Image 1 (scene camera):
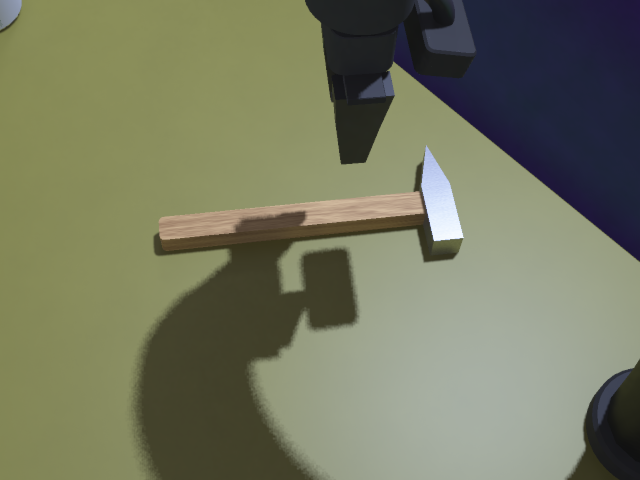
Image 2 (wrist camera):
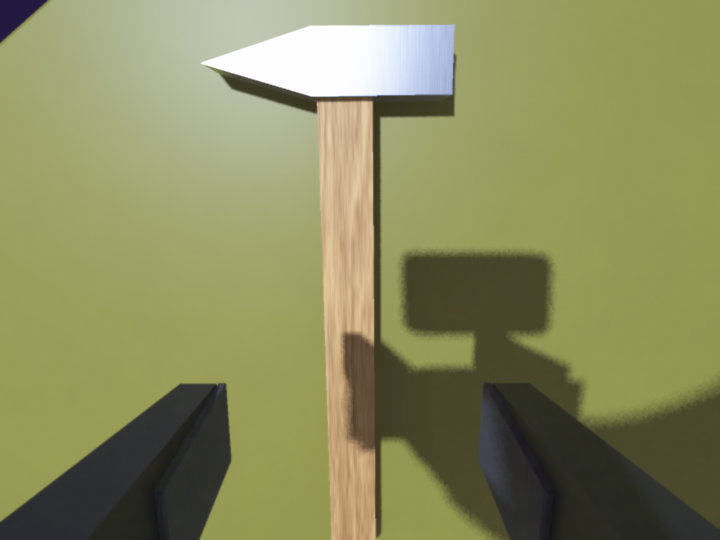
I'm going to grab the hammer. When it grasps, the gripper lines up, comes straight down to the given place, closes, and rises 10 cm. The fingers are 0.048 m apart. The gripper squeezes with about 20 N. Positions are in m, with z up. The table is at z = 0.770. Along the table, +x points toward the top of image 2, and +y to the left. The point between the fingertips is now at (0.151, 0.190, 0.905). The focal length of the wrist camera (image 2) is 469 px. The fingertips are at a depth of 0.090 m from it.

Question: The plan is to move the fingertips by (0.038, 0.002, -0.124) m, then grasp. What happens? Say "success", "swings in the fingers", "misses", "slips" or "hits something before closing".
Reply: success

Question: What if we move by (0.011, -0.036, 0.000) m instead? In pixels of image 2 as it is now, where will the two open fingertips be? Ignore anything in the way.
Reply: (419, 367) and (675, 367)

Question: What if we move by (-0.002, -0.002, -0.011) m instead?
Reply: (254, 400) and (476, 400)
